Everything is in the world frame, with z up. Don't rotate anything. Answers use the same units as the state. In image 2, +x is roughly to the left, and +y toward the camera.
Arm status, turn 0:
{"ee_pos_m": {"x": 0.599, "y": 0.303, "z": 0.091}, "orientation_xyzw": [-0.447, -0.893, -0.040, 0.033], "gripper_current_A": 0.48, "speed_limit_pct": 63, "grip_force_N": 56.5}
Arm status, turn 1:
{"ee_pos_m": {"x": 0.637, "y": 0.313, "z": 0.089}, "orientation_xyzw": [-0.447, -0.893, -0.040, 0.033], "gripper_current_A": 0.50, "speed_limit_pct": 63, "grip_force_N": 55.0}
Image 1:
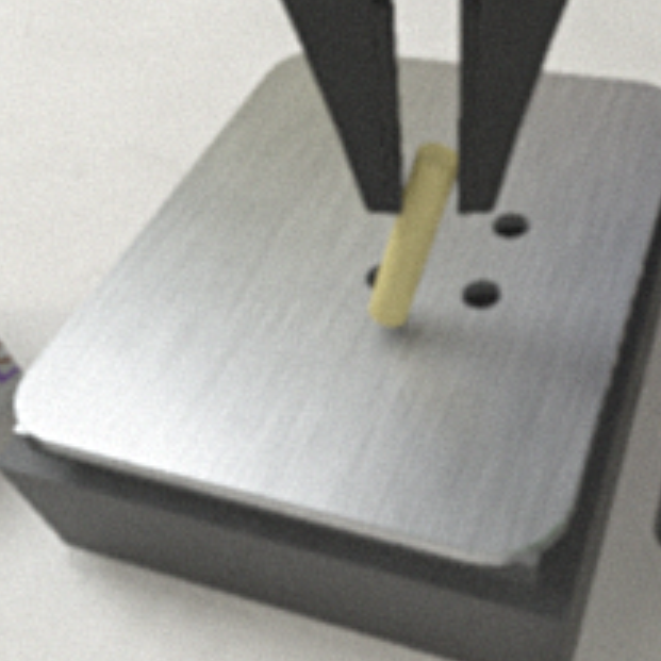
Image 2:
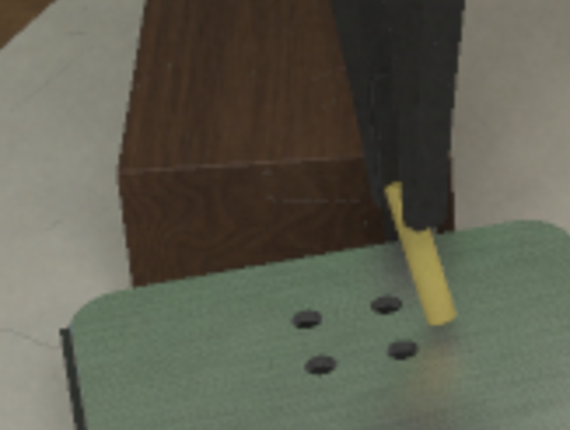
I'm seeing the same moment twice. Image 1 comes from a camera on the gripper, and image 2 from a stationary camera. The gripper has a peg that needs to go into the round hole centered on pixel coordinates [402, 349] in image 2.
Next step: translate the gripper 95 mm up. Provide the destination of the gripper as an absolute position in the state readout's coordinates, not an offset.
{"x": 0.637, "y": 0.313, "z": 0.184}

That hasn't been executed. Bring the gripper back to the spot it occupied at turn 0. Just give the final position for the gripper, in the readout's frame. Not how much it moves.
{"x": 0.599, "y": 0.303, "z": 0.091}
